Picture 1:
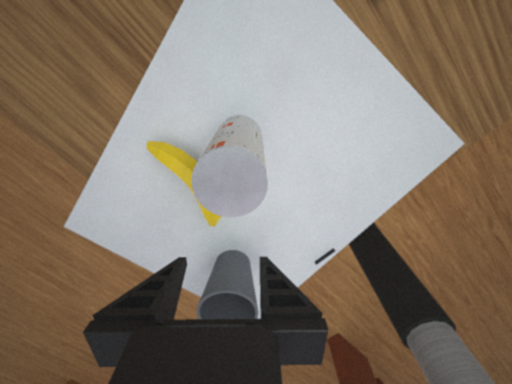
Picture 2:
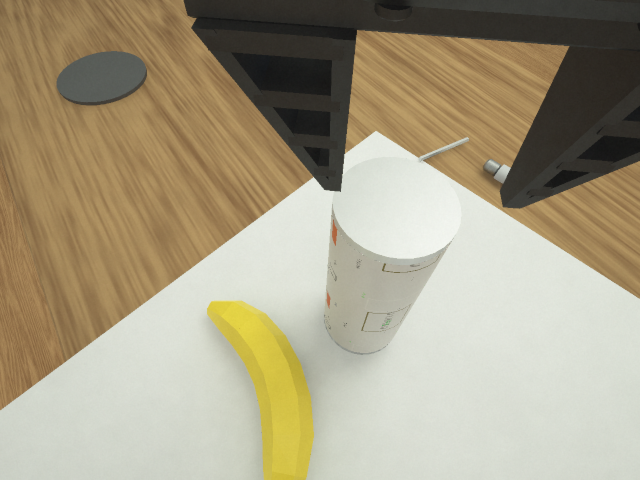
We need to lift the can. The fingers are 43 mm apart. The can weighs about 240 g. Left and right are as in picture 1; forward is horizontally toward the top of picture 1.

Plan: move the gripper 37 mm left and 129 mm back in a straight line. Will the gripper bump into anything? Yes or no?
No
